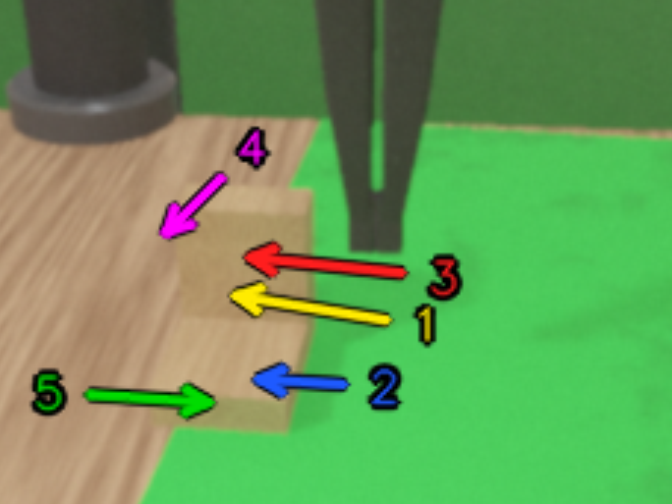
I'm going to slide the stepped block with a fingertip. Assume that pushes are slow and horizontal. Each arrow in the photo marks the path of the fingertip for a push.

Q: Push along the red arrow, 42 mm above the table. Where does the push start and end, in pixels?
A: From (401, 273) to (250, 257)

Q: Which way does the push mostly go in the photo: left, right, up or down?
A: left

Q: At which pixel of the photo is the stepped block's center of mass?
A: (242, 306)

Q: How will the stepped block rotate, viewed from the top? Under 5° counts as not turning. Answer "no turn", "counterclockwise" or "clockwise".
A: no turn
